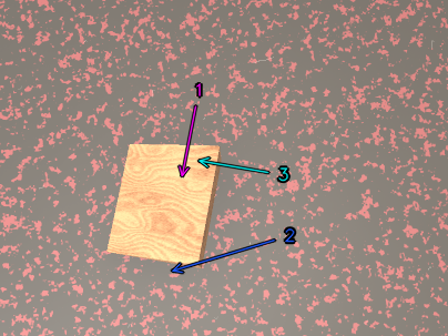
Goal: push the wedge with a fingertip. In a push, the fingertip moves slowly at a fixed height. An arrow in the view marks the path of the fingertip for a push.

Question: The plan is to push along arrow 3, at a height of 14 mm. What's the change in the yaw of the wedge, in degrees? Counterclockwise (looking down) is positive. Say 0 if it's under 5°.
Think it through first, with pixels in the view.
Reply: The push goes from (268, 172) to (199, 160).
In the view, it goes mostly left.
The center of mass is at (175, 204).
The push's line passes above the center of mass.
Pushing left, above the center of mass, turns it counterclockwise.
Answer: 22
